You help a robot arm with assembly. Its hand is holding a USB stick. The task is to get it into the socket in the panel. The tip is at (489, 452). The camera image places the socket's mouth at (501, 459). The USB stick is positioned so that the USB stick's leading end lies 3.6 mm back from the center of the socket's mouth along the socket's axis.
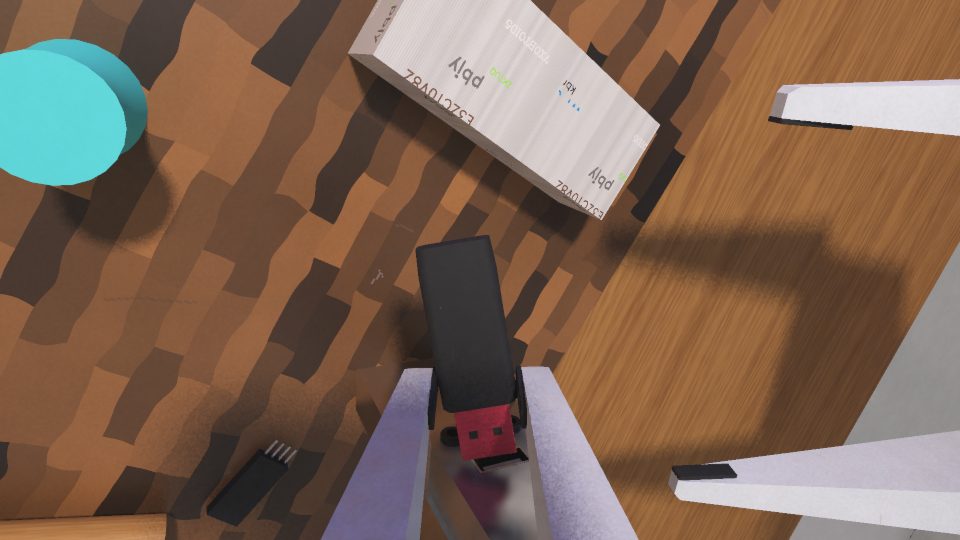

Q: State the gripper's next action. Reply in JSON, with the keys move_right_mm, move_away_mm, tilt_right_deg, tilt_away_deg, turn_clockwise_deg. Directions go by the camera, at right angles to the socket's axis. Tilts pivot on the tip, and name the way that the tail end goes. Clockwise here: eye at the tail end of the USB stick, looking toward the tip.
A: {"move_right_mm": 2.8, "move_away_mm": 2.9, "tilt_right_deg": 16, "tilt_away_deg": -8, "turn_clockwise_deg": -25}
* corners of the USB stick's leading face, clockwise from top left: (463, 451), (515, 443), (517, 453), (462, 461)
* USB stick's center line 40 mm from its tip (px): (458, 277)
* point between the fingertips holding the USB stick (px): (477, 374)
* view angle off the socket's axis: 53 deg
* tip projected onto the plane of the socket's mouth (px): (488, 465)
